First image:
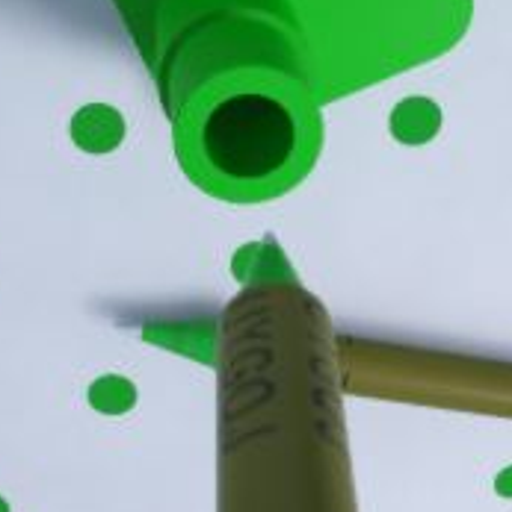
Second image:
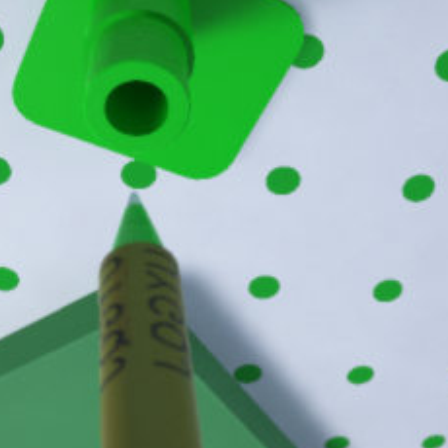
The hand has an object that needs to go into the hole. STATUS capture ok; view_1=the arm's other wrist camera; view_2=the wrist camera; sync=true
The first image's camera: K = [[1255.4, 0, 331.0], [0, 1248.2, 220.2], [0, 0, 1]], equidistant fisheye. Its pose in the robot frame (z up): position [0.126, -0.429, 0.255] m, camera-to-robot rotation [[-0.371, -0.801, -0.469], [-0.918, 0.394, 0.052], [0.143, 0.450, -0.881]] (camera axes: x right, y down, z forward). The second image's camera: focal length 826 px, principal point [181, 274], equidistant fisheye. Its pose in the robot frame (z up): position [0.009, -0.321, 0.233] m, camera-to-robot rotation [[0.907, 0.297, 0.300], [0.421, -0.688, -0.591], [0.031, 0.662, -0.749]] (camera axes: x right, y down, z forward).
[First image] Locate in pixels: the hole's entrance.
[249, 136]
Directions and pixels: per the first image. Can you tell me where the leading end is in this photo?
[268, 235]
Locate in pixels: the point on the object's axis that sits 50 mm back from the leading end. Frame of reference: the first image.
[282, 452]
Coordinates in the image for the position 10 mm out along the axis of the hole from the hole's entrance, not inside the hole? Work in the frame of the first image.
[254, 161]
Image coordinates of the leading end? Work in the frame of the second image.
[134, 194]
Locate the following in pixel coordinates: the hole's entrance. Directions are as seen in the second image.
[136, 108]
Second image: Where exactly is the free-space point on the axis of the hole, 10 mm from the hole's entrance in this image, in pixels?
[136, 130]
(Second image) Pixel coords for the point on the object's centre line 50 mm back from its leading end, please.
[146, 373]
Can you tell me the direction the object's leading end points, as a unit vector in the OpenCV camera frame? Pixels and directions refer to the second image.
[-0.08, -0.62, 0.78]
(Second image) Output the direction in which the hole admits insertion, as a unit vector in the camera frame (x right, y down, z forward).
[-0.03, -0.66, 0.75]
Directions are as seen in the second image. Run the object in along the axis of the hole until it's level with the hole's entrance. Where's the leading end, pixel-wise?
[136, 107]
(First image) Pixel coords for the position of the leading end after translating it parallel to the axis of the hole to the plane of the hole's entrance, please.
[248, 138]
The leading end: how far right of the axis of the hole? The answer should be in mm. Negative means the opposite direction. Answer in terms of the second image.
-0.1
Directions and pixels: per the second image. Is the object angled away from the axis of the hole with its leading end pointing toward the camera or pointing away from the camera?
away
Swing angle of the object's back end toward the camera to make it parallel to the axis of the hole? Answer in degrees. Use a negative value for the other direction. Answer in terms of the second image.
-3
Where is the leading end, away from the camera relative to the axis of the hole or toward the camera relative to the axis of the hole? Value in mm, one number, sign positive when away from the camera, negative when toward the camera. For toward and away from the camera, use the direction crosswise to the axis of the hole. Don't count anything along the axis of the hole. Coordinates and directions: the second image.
-0.3
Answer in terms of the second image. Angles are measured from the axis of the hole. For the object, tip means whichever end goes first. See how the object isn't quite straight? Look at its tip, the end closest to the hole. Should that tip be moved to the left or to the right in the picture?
Right
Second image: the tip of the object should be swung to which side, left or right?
right
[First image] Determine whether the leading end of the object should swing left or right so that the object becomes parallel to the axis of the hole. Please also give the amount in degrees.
left, 4°
